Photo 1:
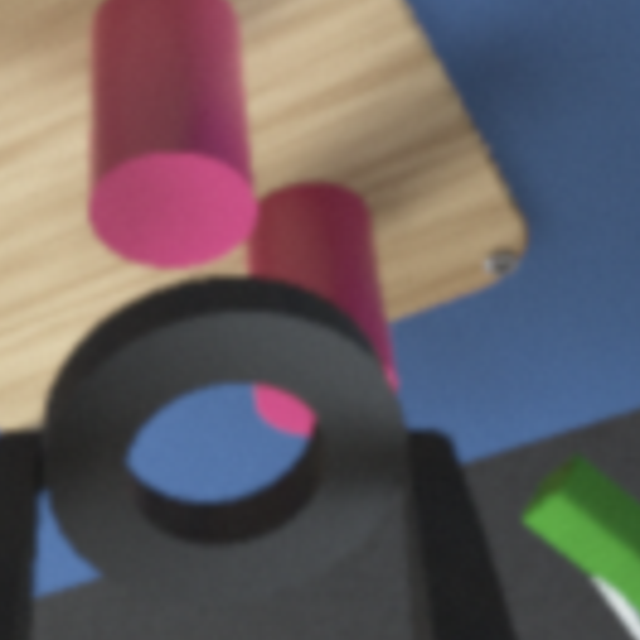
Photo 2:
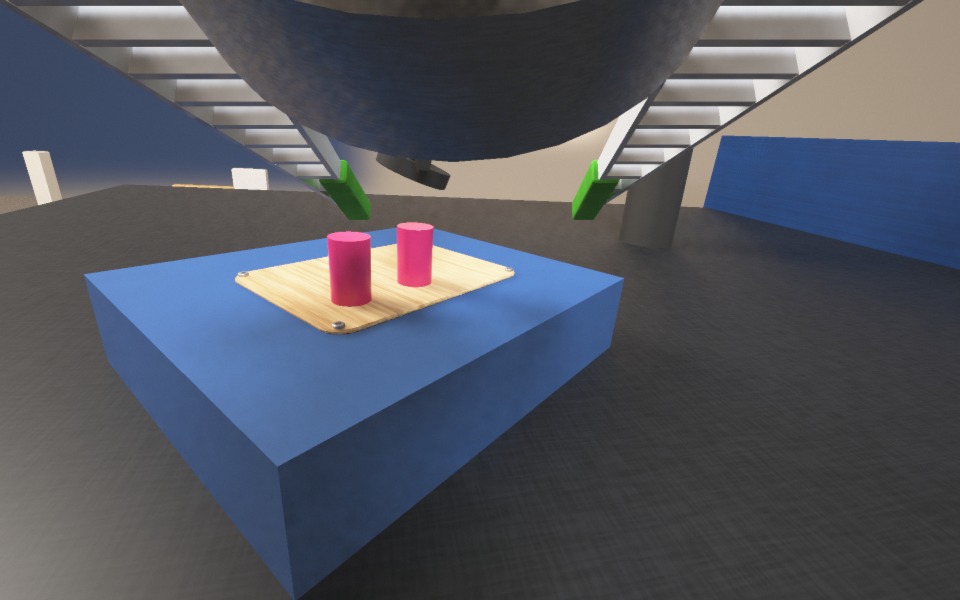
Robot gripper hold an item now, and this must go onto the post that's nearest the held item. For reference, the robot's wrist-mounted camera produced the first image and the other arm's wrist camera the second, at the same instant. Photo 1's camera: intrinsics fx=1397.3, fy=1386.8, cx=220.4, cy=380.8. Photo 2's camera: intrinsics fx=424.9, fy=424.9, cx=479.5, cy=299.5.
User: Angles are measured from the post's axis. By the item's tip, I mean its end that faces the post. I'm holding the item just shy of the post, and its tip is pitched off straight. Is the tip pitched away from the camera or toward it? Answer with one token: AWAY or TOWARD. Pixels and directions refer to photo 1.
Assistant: AWAY
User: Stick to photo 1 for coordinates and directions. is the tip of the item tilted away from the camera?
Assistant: yes
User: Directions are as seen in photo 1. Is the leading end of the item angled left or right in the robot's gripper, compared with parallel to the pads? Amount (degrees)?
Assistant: left, 9°
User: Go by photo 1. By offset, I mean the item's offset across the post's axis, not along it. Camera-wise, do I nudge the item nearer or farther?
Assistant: nearer
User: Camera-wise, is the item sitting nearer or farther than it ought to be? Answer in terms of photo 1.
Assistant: farther
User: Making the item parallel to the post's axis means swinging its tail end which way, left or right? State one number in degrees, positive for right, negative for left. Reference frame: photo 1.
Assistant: -6
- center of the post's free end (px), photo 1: (172, 214)
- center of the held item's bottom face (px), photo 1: (216, 424)
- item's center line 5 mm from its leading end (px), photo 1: (224, 454)
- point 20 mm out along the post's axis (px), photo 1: (177, 363)
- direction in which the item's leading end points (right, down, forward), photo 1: [-0.15, -0.55, 0.82]
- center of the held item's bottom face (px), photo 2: (411, 174)
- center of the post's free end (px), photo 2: (415, 226)
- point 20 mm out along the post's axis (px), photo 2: (416, 184)
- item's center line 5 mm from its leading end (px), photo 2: (414, 164)
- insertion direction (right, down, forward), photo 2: [-0.07, 0.93, 0.36]
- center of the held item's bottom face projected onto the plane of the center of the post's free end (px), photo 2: (410, 227)
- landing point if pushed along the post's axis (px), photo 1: (206, 235)
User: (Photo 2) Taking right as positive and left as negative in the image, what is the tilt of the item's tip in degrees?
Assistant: -20°
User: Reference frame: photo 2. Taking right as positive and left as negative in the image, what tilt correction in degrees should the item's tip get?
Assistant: 20°
